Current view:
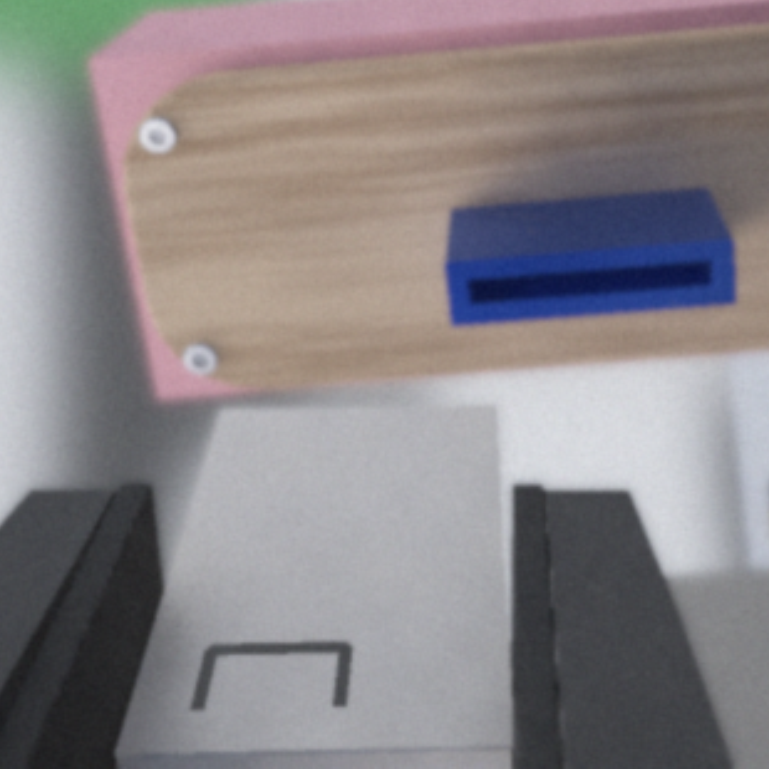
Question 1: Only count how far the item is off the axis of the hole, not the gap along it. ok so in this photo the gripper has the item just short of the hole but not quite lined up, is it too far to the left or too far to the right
too far to the left

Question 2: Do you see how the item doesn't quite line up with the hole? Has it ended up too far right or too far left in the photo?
It's ended up too far left.

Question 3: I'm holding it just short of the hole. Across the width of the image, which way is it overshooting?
To the left.

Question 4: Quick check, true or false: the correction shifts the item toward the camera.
True

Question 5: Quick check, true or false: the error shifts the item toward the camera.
False

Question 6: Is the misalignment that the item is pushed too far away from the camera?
Yes

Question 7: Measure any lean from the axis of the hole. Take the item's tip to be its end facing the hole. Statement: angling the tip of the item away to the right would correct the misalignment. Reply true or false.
true

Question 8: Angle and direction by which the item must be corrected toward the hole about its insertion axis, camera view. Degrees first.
5° counterclockwise

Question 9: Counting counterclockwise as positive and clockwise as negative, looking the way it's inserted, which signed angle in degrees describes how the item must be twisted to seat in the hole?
5°

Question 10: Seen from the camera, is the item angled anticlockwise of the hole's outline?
No

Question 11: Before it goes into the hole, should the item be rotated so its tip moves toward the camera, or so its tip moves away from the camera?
It should be rotated so its tip moves away from the camera.
